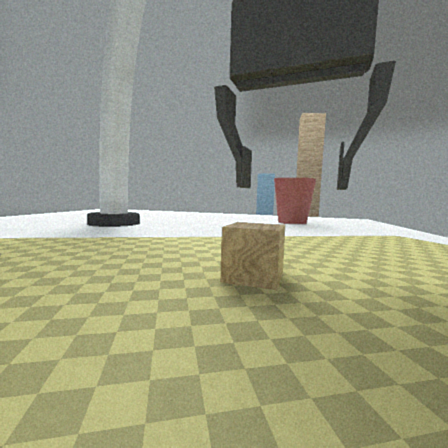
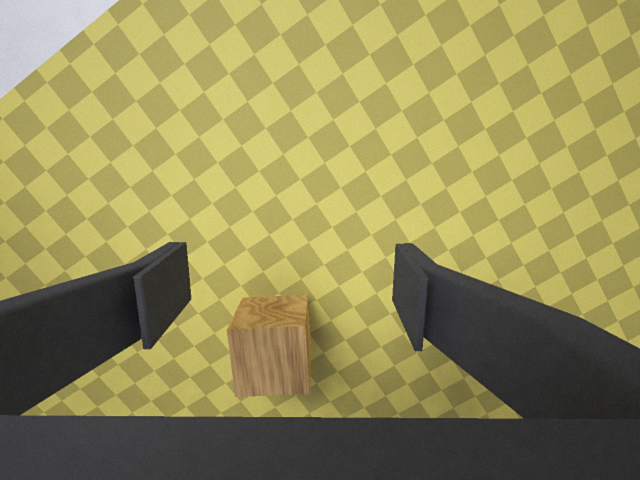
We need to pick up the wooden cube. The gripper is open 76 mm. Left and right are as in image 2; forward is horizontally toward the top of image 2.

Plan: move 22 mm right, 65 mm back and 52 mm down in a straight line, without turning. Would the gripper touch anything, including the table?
Yes
